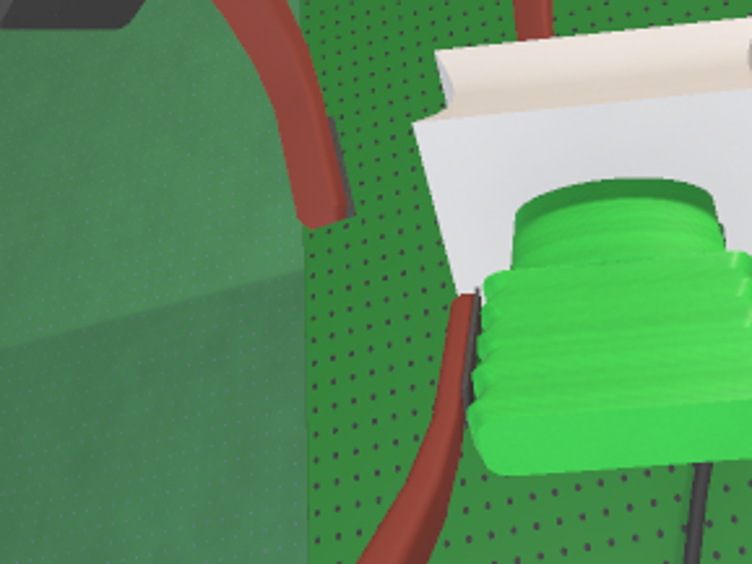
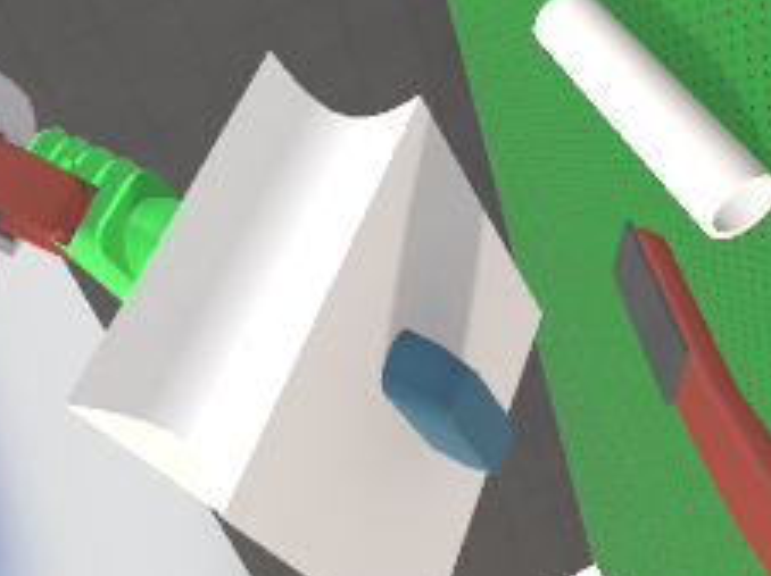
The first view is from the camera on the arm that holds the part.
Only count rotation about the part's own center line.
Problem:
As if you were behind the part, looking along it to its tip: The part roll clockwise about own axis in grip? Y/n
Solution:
No
